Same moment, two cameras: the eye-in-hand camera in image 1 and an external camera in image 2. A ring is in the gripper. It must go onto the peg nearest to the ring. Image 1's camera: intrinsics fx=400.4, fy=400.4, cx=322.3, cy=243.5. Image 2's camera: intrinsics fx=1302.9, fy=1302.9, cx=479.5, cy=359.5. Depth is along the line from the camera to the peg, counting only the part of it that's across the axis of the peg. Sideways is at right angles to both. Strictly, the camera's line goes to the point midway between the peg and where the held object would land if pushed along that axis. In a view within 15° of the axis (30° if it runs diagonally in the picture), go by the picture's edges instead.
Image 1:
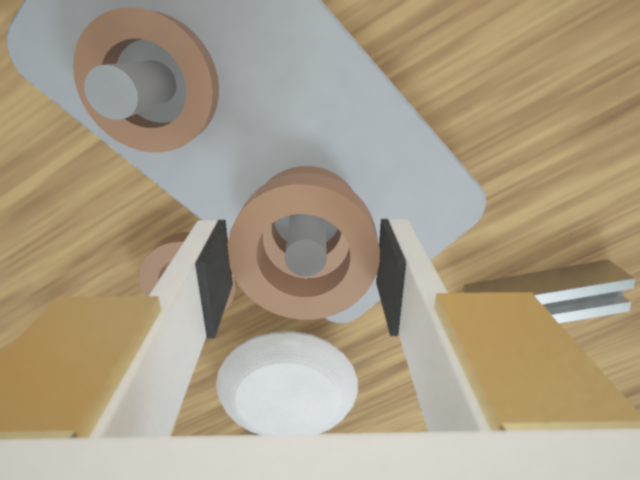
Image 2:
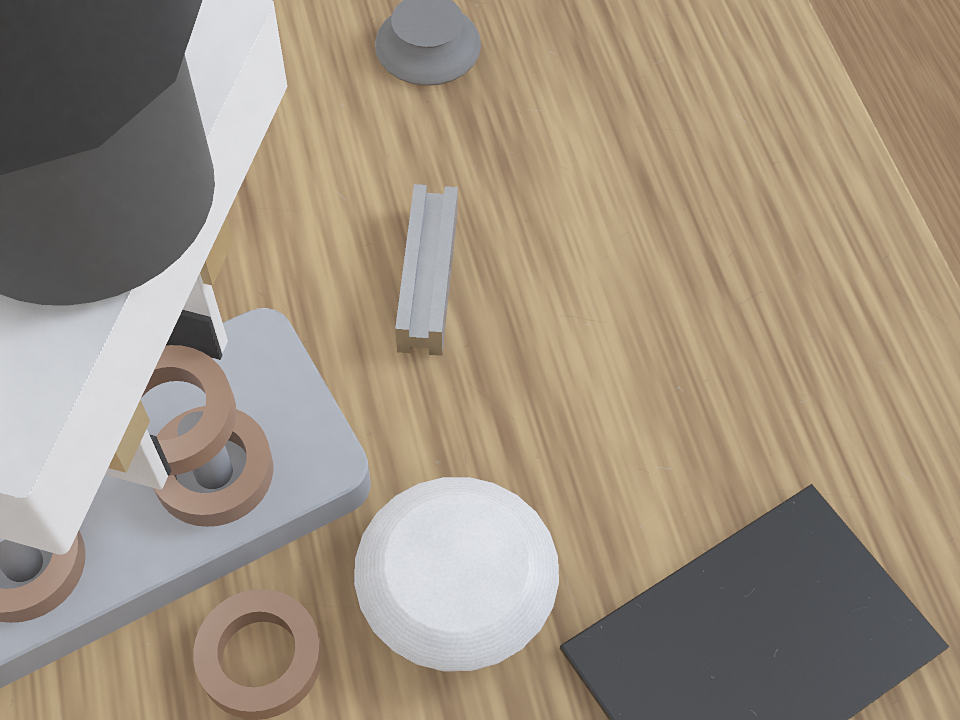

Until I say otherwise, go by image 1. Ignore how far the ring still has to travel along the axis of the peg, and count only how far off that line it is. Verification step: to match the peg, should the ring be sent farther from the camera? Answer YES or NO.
YES
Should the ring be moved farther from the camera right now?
Yes
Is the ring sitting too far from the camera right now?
No
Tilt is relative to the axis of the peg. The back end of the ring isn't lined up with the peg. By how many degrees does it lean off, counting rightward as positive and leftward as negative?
-3°
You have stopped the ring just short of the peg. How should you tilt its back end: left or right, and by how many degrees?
Right, 3°
